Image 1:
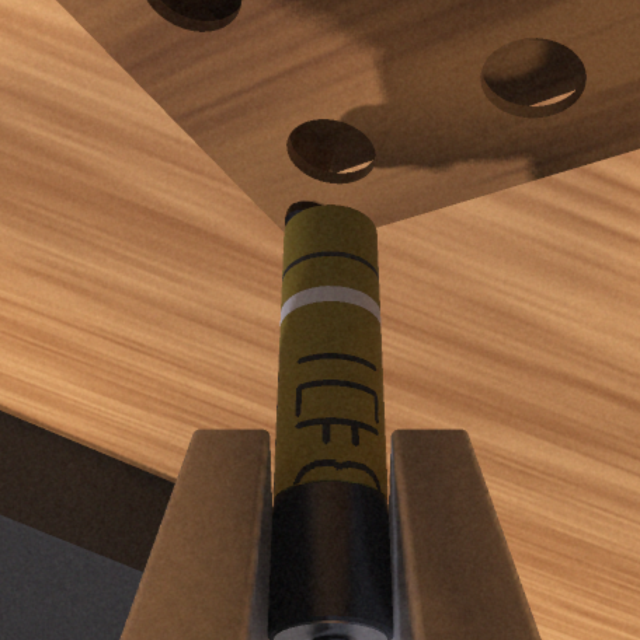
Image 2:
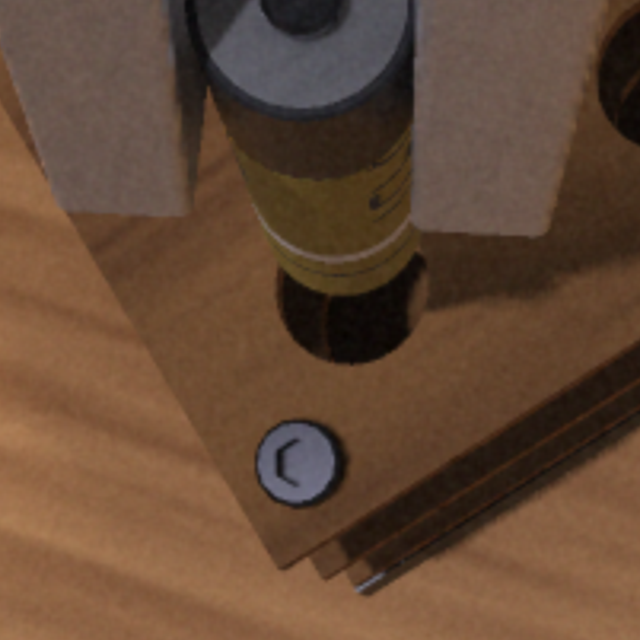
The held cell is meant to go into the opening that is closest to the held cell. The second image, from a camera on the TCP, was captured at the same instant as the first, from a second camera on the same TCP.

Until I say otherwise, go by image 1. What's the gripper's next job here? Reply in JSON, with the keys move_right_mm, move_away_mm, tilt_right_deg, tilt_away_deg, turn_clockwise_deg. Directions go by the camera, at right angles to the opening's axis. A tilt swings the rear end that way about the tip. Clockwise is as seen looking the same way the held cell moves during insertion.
{"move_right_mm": -2.2, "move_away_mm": 2.4, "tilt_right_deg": -10, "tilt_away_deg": 2, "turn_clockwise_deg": 0}
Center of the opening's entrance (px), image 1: (331, 152)
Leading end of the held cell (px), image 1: (330, 232)
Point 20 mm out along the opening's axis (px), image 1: (299, 279)
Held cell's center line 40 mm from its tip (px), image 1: (330, 592)
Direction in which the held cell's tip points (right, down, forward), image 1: [0.00, -0.77, 0.64]
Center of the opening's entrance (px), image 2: (351, 286)
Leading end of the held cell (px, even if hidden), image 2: (343, 215)
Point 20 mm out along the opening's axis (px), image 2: (283, 227)
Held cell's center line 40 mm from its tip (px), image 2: (307, 28)
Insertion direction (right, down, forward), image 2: [0.19, -0.03, 0.98]
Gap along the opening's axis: 14 mm
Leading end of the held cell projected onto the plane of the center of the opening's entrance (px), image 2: (387, 259)
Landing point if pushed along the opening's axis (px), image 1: (351, 143)
